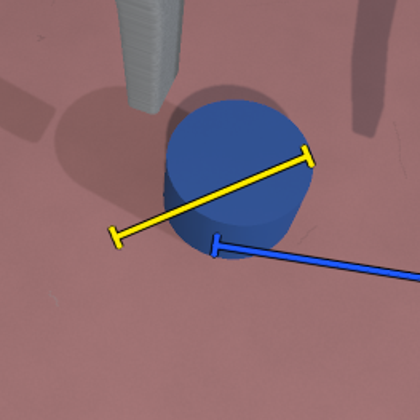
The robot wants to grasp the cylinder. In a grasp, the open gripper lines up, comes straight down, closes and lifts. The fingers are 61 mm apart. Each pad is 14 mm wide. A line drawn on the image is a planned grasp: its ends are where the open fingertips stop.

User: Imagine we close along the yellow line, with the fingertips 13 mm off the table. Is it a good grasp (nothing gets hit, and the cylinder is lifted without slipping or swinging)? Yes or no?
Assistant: Yes
